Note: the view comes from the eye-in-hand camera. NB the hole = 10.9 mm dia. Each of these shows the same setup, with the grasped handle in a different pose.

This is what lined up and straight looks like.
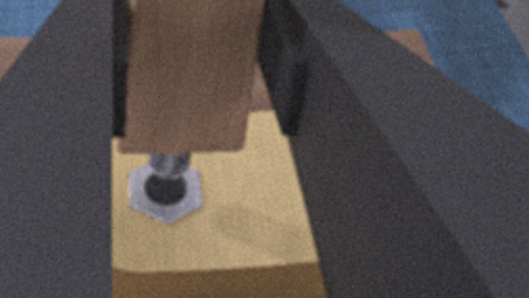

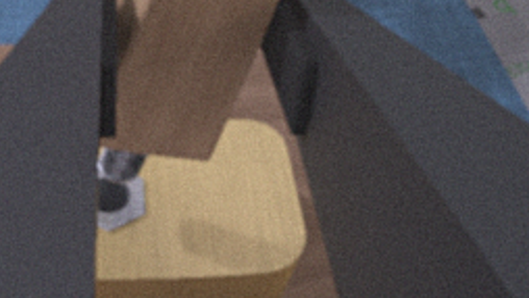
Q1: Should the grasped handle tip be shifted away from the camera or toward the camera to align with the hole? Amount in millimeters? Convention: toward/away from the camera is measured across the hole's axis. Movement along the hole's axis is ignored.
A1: away, 0.6 mm
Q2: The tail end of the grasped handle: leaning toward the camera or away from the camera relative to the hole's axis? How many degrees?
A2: away, 3°
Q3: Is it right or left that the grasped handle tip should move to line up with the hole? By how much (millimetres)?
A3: left, 2.2 mm
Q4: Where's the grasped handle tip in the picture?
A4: (118, 167)
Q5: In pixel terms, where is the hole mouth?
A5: (108, 194)

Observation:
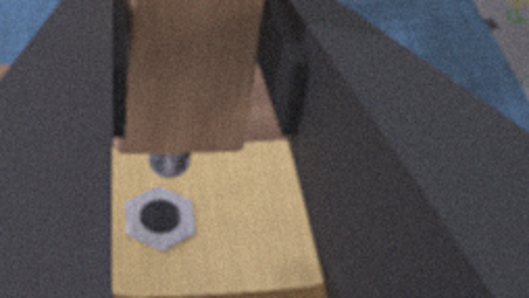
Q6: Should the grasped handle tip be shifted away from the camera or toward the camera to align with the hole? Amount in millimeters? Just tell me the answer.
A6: toward, 0.3 mm
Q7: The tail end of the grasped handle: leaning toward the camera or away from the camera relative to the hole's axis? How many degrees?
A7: 0°
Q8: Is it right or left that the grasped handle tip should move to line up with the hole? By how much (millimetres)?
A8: left, 0.3 mm
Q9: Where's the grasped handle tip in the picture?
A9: (168, 162)
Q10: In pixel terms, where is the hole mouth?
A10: (160, 216)
